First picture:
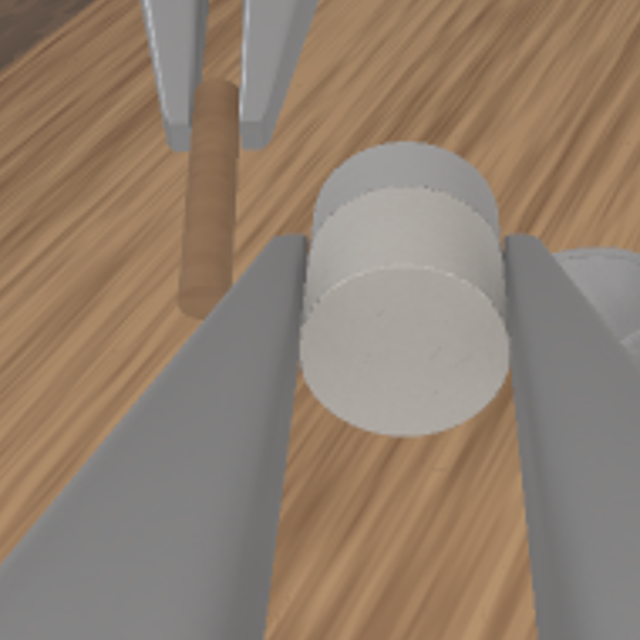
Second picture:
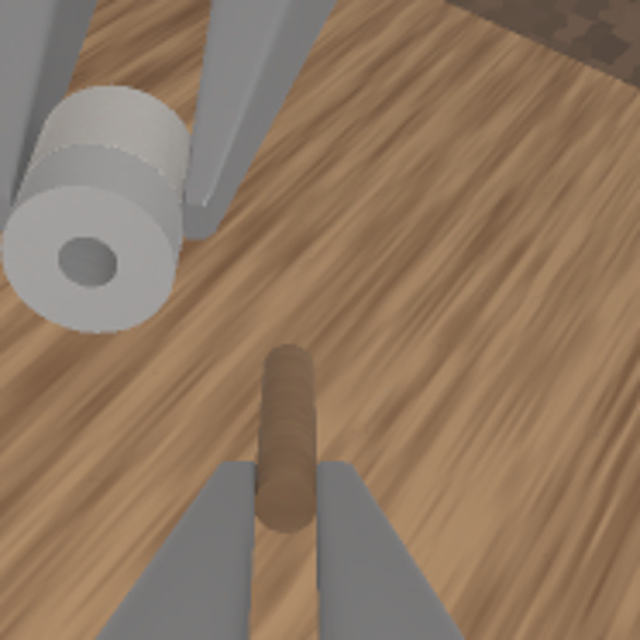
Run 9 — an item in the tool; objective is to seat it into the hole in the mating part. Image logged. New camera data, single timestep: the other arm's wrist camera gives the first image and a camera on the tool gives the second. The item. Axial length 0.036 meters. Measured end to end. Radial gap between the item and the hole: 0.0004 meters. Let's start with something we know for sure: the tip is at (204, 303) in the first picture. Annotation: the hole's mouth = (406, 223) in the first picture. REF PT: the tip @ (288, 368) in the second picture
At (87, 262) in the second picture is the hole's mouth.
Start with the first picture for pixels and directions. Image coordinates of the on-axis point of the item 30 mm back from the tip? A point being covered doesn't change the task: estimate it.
(215, 125)
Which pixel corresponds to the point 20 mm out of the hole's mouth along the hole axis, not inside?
(407, 137)
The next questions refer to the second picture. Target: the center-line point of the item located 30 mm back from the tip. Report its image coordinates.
(286, 479)
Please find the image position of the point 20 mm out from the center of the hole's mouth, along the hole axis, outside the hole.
(57, 368)
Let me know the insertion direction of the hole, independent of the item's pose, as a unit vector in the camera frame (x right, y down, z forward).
[0.06, -0.67, 0.74]
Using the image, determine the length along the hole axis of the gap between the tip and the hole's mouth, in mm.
3 mm
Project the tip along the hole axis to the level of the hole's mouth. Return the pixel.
(290, 355)
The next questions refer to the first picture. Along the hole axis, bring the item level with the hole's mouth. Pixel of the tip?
(201, 316)
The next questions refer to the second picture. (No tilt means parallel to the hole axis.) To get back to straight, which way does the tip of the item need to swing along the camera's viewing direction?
Toward the camera
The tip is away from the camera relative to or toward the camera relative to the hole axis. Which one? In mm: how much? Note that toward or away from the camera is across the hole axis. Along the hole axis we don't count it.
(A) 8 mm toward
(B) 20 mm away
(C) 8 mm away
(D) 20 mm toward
C
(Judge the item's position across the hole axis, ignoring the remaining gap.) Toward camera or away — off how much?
8 mm away from the camera.
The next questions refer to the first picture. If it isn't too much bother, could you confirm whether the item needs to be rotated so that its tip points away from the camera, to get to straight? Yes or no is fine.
No
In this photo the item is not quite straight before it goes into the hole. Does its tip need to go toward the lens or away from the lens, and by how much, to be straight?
Toward the lens, 15°
